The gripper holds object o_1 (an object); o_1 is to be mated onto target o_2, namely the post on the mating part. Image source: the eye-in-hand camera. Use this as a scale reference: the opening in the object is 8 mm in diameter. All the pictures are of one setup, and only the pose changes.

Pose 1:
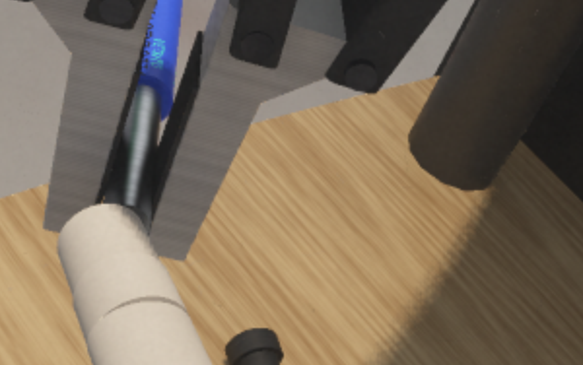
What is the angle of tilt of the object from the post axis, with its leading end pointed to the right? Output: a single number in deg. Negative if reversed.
-19
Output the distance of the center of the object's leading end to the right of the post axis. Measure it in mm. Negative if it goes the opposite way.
-3.3
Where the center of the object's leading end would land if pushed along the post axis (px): [102, 223]
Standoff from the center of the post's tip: 4.0 mm

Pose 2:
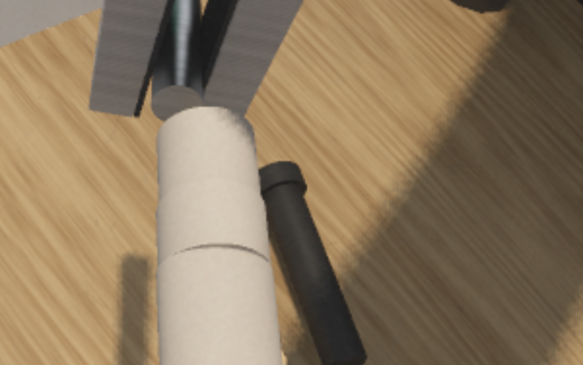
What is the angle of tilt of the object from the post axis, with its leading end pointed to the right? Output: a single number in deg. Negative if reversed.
-2
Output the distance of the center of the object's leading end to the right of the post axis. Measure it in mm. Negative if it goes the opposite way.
4.1
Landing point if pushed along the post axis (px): [204, 83]
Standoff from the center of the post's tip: 11.5 mm

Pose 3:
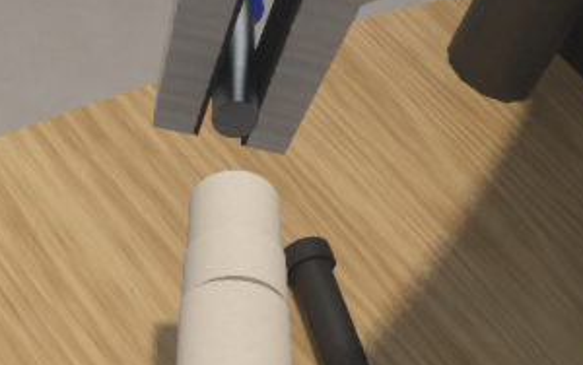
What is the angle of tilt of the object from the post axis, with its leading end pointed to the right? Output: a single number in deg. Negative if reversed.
0
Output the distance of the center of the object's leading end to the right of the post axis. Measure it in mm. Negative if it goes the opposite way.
0.0
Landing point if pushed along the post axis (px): [234, 119]
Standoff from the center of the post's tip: 21.4 mm

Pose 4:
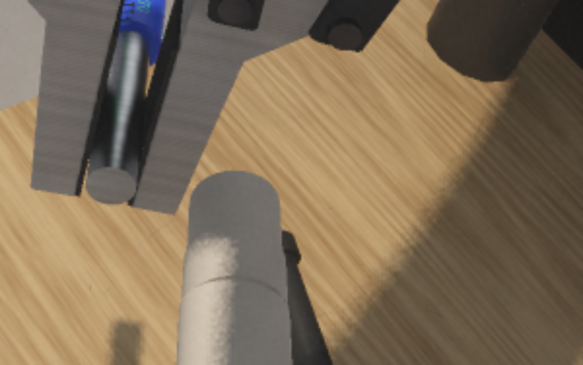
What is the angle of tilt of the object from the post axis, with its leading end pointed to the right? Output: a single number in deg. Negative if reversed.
0
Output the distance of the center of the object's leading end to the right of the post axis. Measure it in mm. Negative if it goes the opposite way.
18.5
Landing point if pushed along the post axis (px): [234, 191]
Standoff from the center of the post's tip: 2.7 mm
